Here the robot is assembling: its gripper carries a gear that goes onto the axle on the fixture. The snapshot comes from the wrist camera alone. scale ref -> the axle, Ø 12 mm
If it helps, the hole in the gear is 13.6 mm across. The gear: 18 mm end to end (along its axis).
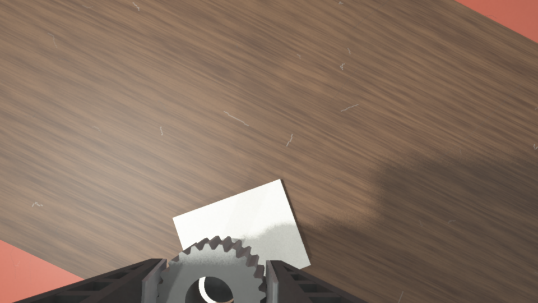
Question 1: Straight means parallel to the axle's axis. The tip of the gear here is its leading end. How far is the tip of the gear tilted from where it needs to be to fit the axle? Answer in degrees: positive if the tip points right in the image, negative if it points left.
+6.0°

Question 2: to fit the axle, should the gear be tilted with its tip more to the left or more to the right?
left

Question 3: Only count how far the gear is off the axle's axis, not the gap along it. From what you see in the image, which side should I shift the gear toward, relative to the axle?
The right

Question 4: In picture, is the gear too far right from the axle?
No

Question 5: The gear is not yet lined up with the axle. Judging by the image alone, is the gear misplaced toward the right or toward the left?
Toward the left
